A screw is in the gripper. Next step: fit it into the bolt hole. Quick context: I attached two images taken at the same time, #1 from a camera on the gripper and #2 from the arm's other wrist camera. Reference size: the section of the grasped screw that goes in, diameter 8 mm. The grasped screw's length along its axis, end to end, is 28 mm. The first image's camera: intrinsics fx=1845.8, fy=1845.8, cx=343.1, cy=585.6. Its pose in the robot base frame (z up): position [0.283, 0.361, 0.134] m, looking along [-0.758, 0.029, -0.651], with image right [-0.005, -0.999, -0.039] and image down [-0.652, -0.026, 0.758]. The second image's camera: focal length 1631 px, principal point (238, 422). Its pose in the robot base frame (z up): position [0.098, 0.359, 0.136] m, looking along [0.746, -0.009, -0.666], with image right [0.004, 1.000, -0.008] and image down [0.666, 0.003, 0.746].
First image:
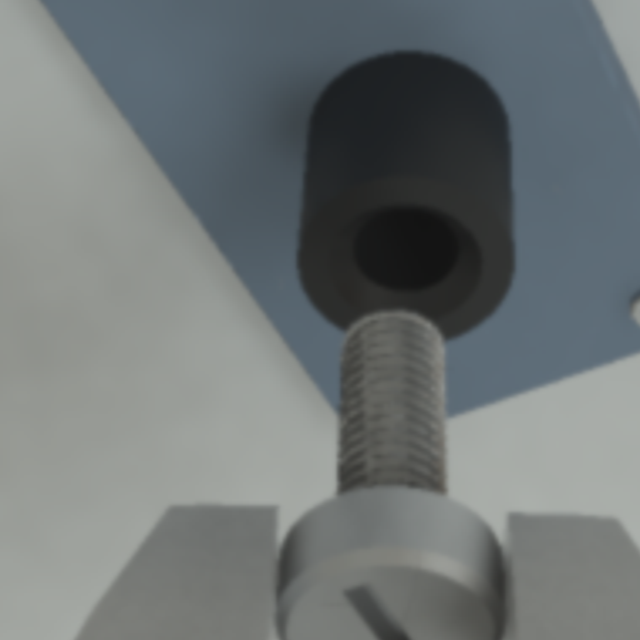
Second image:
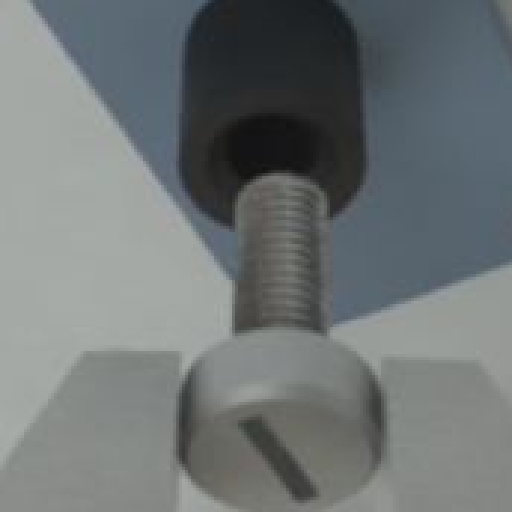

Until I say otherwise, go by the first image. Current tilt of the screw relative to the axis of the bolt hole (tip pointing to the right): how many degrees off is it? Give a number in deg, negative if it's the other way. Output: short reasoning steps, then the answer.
Tip at (392, 348)
20 mm back along its center line: (391, 544)
If it were straight, that would be at (386, 546)
The difference has a component of 4.5 px to the right
At about 14.67 px/mm, that's 4.5 / 14.67 = 0.3 mm
Its rear end leans asin(0.3 / 20) = 1° that way, so its tip points to the left
So: -1
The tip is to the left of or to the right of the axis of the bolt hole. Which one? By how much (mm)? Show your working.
Tip at (392, 348), bolt hole at (405, 265)
Gap along the axis ≈ 7.6 mm
Pushed straight in, it lands at (395, 282)
Its miss has a component of 10.0 px to the left
Scale that way ≈ 12.89 px/mm
Offset = 10.0 / 12.89 = 0.8 mm
So: Left, 0.8 mm
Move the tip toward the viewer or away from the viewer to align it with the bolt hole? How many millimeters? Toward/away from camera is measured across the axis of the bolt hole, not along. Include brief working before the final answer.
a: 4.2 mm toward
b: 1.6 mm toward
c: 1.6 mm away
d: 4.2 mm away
The first image: tip at (392, 348), bolt hole at (405, 265)
The second image: tip at (281, 207), bolt hole at (272, 165)
Let g be the gap along the axis, d the offset away from the first image's camera, and s the offset to the right in the first image
s ≈ -0.8 mm
In the first image it looks 6.1 mm out along the axis: 0.64 g + 0.77 d = 6.1
In the second image it looks 3.5 mm out along the axis: 0.63 g - 0.77 d - 0.02 s = 3.5
Solving: g = 7.5 mm, d = 1.6 mm
So: b
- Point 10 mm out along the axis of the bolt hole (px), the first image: (403, 353)
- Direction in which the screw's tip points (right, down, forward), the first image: [0.02, -0.75, 0.66]
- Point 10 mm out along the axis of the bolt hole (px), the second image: (272, 240)
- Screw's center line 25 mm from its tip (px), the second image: (280, 429)
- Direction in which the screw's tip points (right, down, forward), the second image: [0.02, -0.75, 0.66]
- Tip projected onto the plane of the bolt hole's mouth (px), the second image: (281, 150)
